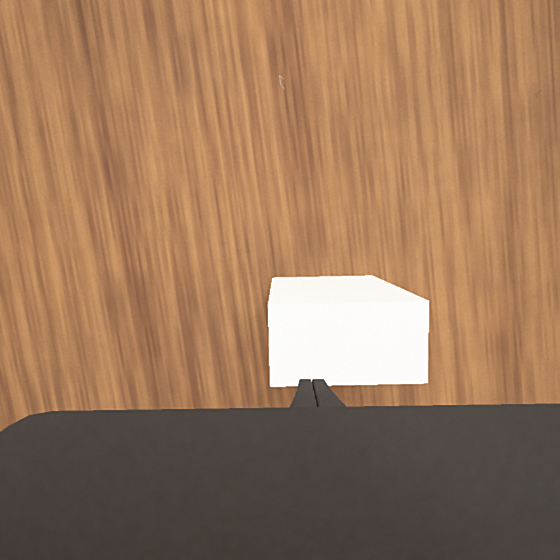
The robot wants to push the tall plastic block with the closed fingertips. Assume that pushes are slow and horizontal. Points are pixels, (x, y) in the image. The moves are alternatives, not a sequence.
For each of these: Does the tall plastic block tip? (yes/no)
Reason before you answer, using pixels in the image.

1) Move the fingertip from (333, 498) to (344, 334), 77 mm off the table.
Center of mass: (332, 318)
The push is 77 mm up, and the edge of the base is 15 mm past the center of mass.
Tipping takes table friction over about 0.2, and most tables have more.
Answer: yes

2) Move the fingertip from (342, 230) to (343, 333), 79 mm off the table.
Center of mass: (332, 318)
The push is 79 mm up, and the edge of the base is 14 mm past the center of mass.
Tipping takes table friction over about 0.2, and most tables have more.
Answer: yes
